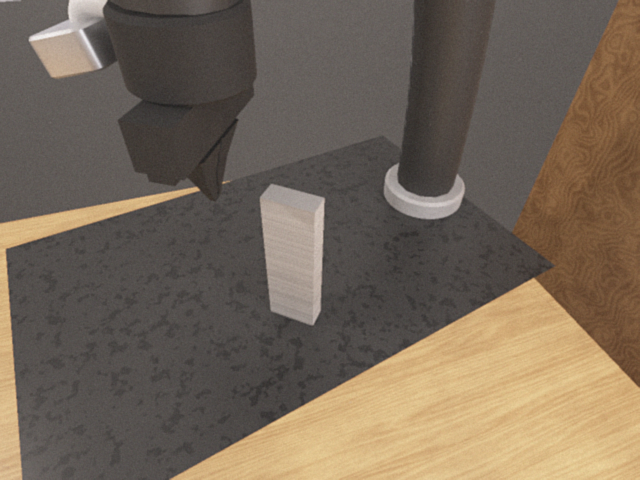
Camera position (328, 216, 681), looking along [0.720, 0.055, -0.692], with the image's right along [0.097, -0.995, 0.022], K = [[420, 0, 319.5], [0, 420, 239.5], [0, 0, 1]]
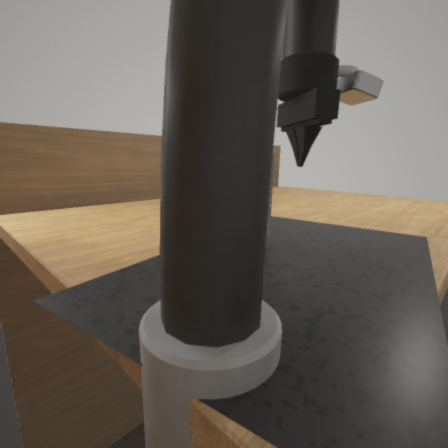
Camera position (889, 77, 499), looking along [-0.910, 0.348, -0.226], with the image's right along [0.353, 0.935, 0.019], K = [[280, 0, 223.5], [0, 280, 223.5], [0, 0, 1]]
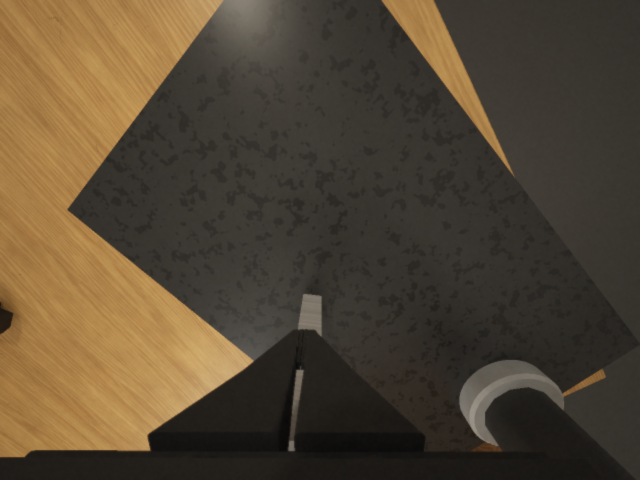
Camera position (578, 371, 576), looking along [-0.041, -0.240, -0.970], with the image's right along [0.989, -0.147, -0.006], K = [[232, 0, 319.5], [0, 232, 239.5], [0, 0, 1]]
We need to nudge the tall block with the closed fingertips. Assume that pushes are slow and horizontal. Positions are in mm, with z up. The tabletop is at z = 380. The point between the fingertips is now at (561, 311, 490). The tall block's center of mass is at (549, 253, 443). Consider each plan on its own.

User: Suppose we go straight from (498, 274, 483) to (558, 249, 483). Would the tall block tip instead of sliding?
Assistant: Yes.

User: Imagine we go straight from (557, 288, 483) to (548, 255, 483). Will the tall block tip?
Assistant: Yes.

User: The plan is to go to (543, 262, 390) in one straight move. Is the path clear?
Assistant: No
